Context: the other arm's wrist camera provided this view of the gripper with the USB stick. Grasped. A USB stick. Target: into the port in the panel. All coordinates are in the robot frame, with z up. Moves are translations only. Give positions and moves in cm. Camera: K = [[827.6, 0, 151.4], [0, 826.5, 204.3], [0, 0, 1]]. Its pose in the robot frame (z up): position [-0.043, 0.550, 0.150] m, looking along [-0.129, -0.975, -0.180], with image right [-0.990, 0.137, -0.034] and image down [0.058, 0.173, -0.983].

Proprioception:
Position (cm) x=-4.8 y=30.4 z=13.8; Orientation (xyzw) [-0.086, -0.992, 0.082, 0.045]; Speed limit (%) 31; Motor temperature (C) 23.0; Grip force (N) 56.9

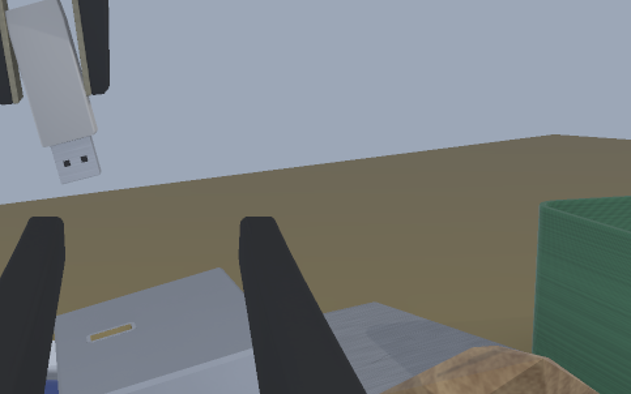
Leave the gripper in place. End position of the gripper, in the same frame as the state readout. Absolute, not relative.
x=-4.8 y=30.4 z=13.8
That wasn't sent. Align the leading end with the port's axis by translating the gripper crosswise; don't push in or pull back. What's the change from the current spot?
x=0.4 y=1.5 z=-0.1
